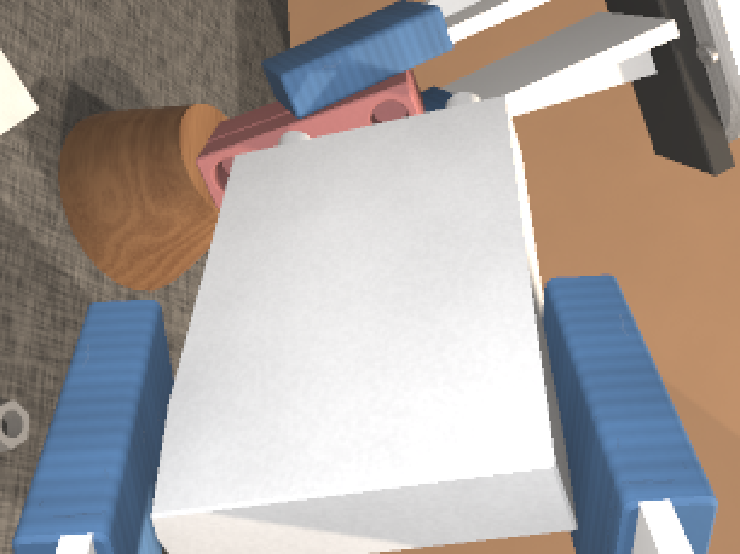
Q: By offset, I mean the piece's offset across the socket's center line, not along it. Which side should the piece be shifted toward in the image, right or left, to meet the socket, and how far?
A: Left, 11.7 mm

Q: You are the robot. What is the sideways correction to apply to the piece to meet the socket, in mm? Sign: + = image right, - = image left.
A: -11.7 mm

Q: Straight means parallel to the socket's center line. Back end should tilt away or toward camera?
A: toward

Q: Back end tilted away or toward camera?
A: away

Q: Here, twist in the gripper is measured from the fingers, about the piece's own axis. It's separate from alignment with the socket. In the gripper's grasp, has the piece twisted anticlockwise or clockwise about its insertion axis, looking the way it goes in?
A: Anticlockwise

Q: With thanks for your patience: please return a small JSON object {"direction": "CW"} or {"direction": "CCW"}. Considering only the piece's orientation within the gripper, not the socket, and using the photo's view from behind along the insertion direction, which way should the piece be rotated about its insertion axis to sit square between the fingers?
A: {"direction": "CW"}

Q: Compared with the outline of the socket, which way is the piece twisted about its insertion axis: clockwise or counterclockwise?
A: It's twisted clockwise.

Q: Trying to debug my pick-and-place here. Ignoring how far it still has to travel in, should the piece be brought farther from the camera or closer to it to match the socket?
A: Farther

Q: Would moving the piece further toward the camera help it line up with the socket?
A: No
